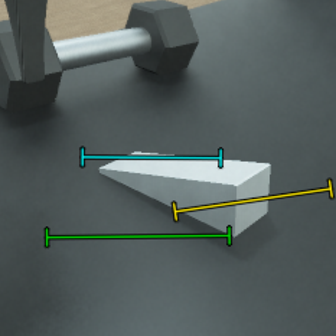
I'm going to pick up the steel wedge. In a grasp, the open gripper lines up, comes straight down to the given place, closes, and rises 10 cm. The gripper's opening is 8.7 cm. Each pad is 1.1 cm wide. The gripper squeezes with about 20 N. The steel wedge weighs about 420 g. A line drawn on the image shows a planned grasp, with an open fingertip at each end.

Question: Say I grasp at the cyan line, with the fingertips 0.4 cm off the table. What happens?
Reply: It slips out of the fingers as they lift.
